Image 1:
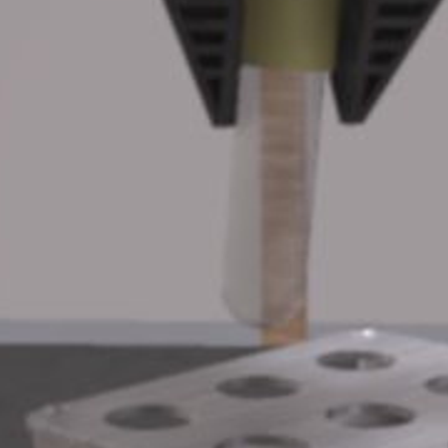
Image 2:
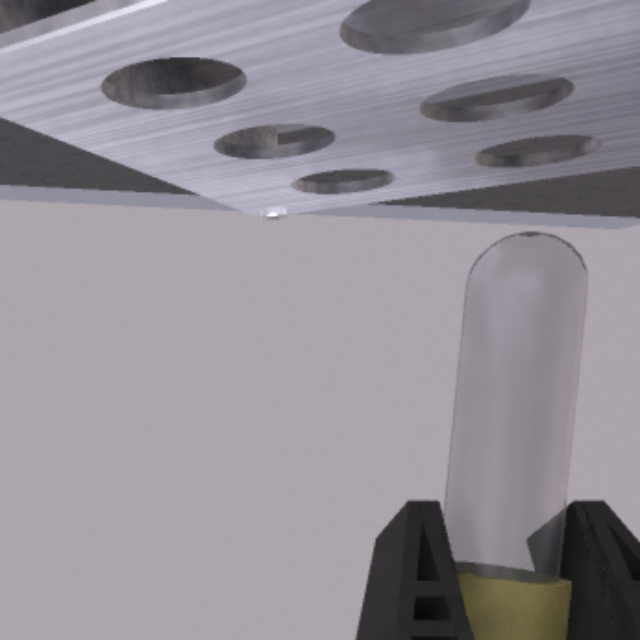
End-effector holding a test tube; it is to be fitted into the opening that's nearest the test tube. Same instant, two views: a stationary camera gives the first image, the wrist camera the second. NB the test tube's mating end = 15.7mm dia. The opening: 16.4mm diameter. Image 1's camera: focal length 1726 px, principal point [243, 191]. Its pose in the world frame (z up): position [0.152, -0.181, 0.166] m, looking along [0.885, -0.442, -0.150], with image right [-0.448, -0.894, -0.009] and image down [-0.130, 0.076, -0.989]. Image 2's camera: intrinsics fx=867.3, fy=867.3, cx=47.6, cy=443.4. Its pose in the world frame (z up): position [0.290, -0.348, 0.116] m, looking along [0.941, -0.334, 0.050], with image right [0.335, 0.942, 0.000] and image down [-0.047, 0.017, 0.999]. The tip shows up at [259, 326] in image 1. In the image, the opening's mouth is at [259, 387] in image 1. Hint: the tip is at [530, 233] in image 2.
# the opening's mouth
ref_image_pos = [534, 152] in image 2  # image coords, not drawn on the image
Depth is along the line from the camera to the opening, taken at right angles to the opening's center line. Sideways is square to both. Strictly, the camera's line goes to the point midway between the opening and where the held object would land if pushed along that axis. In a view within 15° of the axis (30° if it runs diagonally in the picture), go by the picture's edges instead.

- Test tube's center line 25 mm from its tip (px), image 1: [271, 195]
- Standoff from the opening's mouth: 11.6 mm
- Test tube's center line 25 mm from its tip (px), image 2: [513, 406]
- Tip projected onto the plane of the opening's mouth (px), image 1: [260, 387]
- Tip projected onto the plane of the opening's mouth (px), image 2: [532, 152]
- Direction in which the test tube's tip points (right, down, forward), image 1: [-0.08, 0.98, 0.17]
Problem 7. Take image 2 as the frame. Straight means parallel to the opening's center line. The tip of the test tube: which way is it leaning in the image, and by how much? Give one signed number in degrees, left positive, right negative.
-4°
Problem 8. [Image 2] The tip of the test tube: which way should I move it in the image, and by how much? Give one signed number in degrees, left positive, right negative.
4°
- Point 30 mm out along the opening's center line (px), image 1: [257, 229]
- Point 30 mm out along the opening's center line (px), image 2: [528, 361]
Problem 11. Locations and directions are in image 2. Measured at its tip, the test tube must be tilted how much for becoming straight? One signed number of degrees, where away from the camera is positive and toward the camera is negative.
-4°
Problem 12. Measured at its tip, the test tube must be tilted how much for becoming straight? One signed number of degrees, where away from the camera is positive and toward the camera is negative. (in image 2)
-4°
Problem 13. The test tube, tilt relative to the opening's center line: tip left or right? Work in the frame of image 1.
Left
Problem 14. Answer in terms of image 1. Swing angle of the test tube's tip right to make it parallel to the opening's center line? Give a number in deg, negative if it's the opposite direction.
+5
